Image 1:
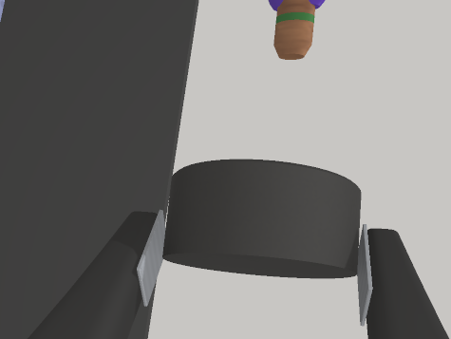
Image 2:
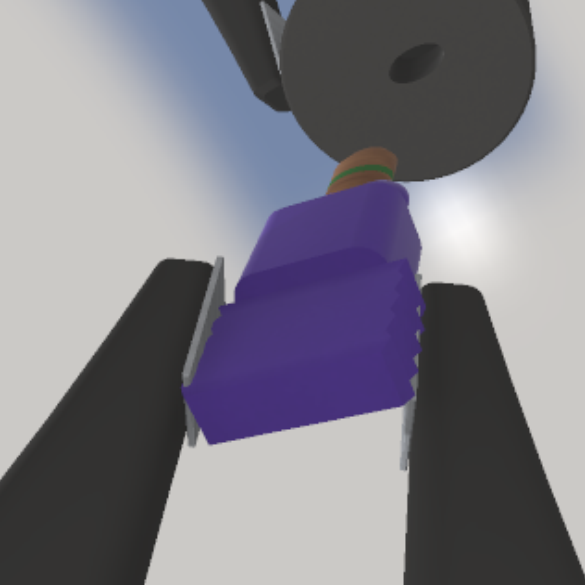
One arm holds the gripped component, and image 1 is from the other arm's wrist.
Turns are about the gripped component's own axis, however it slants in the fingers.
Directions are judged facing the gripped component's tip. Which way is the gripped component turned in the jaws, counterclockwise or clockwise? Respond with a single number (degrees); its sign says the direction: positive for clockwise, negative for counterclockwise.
24.2
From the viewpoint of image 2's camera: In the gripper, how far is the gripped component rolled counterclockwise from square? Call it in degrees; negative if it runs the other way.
24.2
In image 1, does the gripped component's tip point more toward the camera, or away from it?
toward
